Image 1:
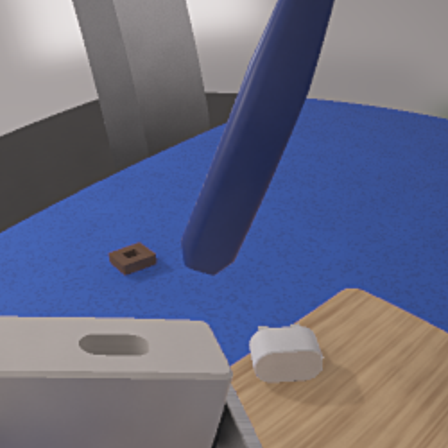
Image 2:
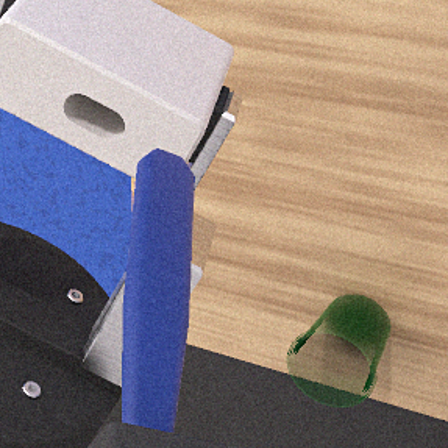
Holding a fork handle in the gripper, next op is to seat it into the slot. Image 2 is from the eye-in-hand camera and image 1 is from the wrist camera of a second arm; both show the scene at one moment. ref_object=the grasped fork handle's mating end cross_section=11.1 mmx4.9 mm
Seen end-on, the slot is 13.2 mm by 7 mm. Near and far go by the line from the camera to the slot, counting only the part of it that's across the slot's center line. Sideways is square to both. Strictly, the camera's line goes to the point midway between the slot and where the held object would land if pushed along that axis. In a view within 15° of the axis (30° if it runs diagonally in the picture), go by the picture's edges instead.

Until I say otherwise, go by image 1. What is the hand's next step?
Tilt the fork handle's tail end 14° left, pivoting on its leading end. Move the fork handle 13.3 mm left and 11.5 mm toward the camera. Then guide it straight in.
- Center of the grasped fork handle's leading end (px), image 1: (199, 268)
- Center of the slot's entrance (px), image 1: (115, 344)
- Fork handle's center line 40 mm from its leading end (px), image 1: (283, 66)
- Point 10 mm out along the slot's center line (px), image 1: (120, 295)
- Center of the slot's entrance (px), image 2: (94, 117)
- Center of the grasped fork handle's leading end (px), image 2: (167, 158)
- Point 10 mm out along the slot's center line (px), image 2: (79, 142)
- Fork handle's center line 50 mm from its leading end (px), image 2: (151, 376)
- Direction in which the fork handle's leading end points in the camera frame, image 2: [0.06, -0.76, 0.64]
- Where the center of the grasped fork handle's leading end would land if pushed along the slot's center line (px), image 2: (180, 126)
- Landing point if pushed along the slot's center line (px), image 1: (189, 325)
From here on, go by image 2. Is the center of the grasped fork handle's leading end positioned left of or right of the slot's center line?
Right
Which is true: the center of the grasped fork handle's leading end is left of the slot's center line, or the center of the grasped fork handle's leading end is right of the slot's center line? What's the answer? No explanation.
Right
